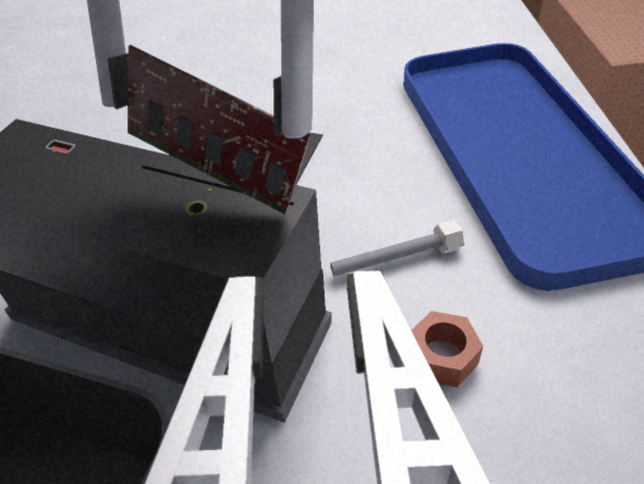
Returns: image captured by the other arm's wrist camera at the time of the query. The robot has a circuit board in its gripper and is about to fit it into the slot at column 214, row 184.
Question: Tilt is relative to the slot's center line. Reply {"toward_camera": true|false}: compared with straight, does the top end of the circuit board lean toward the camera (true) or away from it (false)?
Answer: {"toward_camera": true}

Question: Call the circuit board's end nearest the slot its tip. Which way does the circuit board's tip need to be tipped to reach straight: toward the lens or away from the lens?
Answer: Toward the lens, by 9°.

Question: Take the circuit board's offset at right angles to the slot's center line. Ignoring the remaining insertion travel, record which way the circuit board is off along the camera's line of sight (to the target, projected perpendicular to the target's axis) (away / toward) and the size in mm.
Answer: Toward, 6 mm

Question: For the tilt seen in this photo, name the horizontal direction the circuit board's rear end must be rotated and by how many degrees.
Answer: Left, 15°

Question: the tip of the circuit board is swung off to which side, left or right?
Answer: left

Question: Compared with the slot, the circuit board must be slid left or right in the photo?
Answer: Right

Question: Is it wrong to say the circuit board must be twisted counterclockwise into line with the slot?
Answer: No
